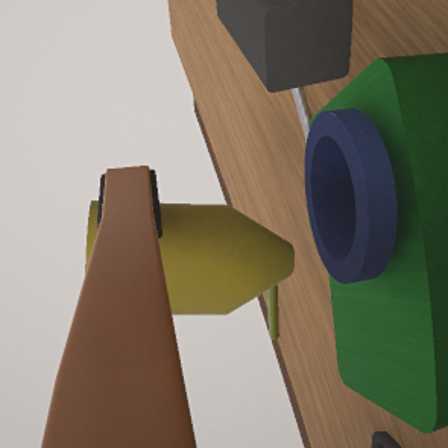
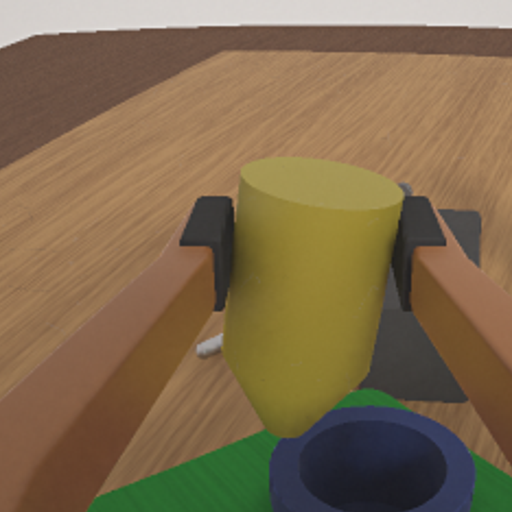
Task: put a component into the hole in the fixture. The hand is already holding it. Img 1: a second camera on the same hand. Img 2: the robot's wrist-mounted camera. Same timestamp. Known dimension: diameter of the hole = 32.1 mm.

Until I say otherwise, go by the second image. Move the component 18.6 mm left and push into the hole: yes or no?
No. That move goes the wrong way. Swing the component's tail end 8° left and 2° toward the camera, pivoting on its tip. Move the component 18.6 mm right. Then push it straight in.
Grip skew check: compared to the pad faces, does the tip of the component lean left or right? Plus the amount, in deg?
Left, 8°
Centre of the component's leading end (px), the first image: (289, 259)
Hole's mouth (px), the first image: (331, 198)
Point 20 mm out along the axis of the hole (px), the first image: (255, 209)
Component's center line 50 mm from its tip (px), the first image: (103, 257)
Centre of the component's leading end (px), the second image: (285, 425)
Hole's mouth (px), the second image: (372, 464)
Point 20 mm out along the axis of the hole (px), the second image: (376, 389)
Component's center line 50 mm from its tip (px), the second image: (319, 199)
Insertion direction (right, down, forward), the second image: [0.00, 0.92, 0.38]
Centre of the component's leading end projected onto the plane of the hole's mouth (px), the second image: (286, 461)
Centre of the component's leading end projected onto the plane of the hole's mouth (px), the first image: (323, 253)
